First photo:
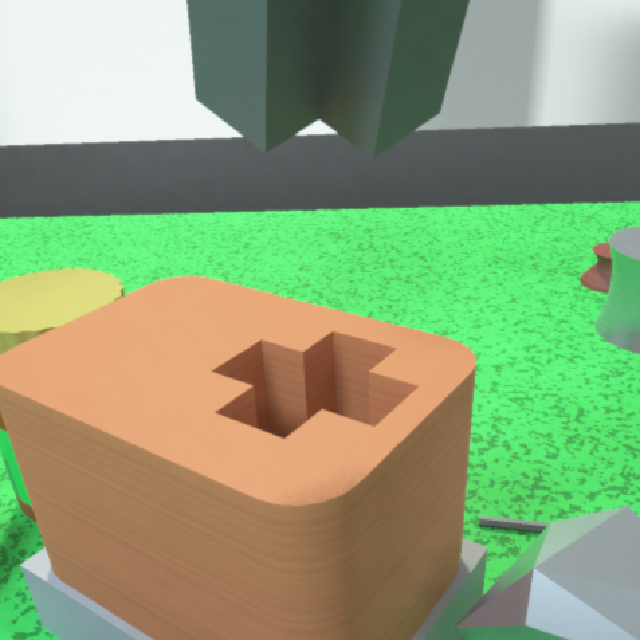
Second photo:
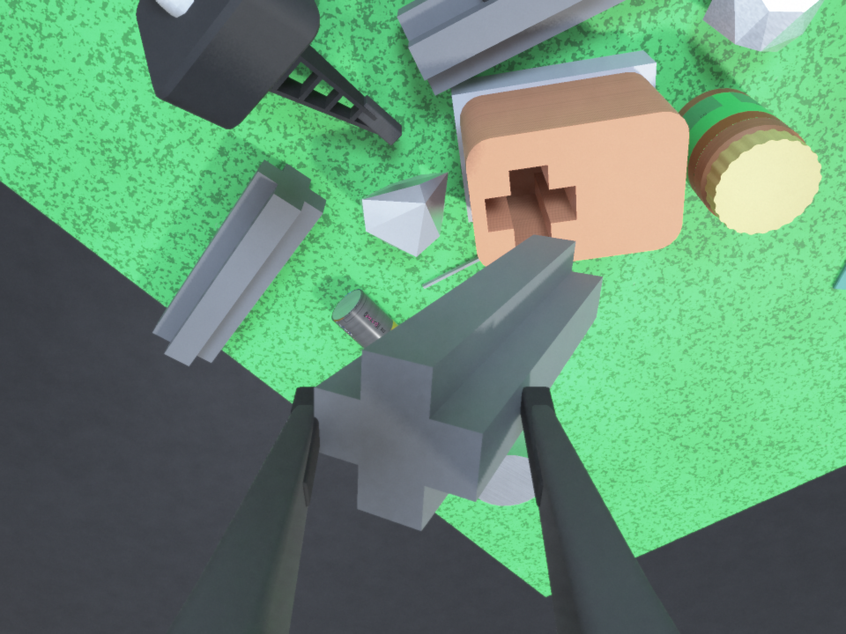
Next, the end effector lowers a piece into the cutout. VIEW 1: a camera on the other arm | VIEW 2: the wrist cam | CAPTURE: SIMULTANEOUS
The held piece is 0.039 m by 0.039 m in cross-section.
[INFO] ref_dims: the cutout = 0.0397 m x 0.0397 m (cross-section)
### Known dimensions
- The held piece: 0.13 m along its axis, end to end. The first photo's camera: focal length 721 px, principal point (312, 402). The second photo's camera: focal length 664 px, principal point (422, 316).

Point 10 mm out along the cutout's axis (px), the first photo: (309, 333)
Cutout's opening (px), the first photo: (311, 378)
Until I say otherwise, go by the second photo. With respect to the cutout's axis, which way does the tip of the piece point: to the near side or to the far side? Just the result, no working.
Far side
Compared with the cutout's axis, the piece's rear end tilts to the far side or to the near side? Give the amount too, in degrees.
Near side, 24°
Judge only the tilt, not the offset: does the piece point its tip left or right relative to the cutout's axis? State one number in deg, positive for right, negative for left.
18
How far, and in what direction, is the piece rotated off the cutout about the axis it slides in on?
9 degrees clockwise
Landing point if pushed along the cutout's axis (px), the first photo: (330, 370)
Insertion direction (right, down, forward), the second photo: [0.00, -0.58, 0.81]
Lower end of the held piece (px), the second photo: (548, 287)
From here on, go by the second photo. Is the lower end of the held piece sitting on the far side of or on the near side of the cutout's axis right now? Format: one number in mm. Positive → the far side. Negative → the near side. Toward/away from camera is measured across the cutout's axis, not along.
4.5
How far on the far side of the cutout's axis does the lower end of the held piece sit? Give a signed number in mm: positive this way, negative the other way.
4.5
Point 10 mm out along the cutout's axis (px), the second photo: (534, 220)
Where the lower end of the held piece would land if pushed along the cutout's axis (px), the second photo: (528, 219)
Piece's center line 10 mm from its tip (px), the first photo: (323, 14)
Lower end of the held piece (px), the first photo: (318, 72)
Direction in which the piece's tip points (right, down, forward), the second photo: [0.42, -0.29, 0.86]
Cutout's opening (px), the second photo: (531, 209)
